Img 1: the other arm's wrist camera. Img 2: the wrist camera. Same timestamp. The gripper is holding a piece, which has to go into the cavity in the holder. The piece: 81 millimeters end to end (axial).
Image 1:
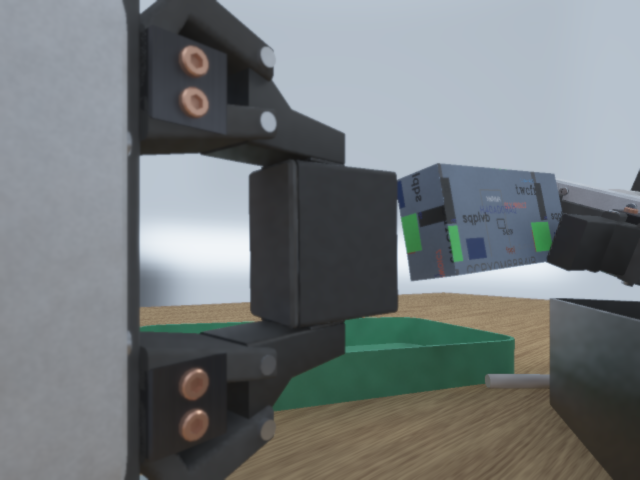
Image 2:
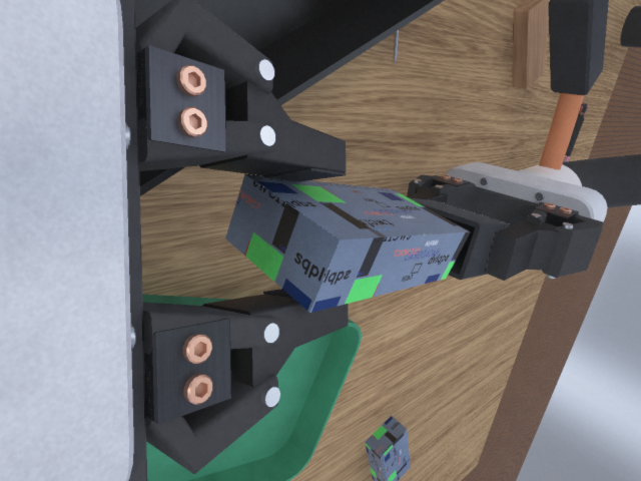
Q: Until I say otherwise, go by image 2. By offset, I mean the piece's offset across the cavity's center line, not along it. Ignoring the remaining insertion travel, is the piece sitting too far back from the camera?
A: No.
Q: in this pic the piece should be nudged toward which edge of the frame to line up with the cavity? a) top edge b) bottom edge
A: b
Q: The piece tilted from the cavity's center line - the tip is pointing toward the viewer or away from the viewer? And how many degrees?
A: Away, 2°
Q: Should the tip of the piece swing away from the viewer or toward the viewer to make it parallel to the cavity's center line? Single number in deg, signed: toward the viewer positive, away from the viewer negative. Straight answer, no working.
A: 2
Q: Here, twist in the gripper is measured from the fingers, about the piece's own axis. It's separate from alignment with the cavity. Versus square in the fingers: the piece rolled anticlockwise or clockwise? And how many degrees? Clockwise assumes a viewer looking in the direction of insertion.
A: Clockwise, 29°
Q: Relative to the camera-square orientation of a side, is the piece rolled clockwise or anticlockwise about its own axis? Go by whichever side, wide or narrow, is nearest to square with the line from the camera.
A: Clockwise
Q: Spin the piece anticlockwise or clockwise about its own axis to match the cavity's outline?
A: Anticlockwise
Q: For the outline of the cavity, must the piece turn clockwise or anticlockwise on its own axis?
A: Anticlockwise
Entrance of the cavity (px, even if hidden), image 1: (370, 242)
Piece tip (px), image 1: (423, 224)
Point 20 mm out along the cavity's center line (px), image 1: (411, 241)
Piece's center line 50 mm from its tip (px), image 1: (502, 221)
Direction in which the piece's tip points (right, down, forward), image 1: [-0.81, 0.05, -0.58]
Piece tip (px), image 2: (418, 232)
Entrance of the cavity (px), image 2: (427, 236)
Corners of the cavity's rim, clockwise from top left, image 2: (399, 201), (475, 227), (459, 274), (387, 244)
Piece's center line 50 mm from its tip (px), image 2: (345, 235)
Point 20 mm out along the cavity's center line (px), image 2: (405, 237)
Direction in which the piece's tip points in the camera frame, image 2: [0.64, -0.05, 0.77]
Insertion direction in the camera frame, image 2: [0.67, -0.03, 0.75]
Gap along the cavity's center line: 21 mm
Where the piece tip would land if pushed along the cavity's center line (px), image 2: (441, 231)
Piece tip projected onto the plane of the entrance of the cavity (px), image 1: (378, 224)
